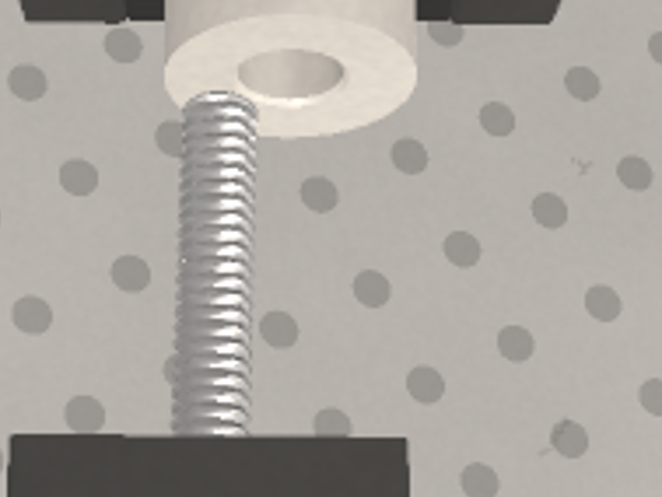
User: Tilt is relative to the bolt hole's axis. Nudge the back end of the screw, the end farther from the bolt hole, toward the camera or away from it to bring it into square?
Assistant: Away from it
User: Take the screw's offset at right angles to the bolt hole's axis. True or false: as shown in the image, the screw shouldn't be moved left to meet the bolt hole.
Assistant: True
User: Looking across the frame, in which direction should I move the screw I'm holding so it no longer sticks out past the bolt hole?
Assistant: To the right.
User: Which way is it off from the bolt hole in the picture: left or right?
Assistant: Left
